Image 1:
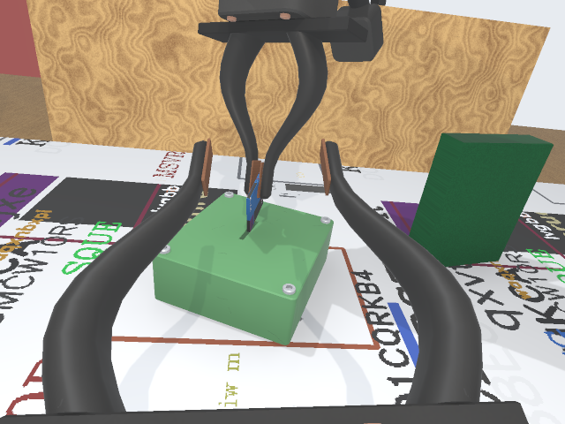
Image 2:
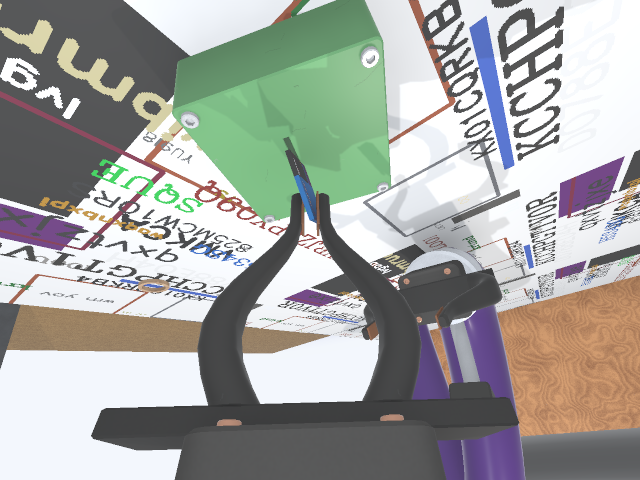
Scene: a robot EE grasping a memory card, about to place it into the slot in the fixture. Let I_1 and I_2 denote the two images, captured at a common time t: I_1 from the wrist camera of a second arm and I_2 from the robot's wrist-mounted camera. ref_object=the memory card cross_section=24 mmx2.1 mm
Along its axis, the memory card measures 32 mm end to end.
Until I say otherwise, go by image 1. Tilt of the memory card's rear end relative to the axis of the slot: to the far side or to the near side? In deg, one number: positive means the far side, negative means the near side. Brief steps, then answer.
If it were straight, the memory card would be seen about 60° from end-on
It's seen about 37° from end-on
Its rear end leans 60 - 37 = 23° to the near side, so its leading end points to the far side
Answer: -23

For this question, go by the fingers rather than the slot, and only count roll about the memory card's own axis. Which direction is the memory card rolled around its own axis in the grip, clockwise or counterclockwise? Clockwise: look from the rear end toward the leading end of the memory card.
Counterclockwise

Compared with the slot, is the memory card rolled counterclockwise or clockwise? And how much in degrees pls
4° counterclockwise

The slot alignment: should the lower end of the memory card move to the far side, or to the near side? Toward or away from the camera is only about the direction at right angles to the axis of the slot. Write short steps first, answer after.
Image 1: leading end at (255, 217), slot at (249, 229)
Image 2: leading end at (295, 158), slot at (294, 156)
Let g be the gap along the axis, d the offset away from image 1's camera, and s the offset to the right in image 1
s ≈ 3.0 mm
In image 1 it looks 7.9 mm out along the axis: 0.85 g + 0.52 d = 7.9
In image 2 it looks 1.0 mm out along the axis: 0.71 g - 0.59 d - 0.39 s = 1.0
Solving: g = 6.6 mm, d = 4.3 mm
Answer: Near side

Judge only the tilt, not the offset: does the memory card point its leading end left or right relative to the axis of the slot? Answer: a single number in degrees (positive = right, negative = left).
3

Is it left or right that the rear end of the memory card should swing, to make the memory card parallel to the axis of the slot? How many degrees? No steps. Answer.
3° right

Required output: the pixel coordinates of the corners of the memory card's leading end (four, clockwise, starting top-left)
(259, 203), (262, 204), (249, 232), (246, 231)

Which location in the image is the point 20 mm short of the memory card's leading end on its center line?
(255, 197)

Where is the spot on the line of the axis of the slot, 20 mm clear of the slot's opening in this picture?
(251, 201)

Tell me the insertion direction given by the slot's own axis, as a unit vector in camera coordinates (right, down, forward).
[-0.11, 0.87, 0.48]

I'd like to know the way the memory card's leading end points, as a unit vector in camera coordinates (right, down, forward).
[-0.07, 0.61, 0.79]

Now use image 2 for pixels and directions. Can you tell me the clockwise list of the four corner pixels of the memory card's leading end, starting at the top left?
(284, 150), (289, 148), (304, 165), (300, 167)

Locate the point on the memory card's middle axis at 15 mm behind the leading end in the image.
(306, 188)

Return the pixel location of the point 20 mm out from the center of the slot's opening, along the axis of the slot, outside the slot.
(299, 188)

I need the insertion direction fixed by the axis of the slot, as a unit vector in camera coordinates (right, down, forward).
[-0.16, -0.88, 0.45]

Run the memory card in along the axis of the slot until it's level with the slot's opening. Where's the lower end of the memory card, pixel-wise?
(293, 148)

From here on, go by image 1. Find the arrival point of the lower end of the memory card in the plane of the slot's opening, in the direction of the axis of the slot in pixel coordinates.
(254, 226)
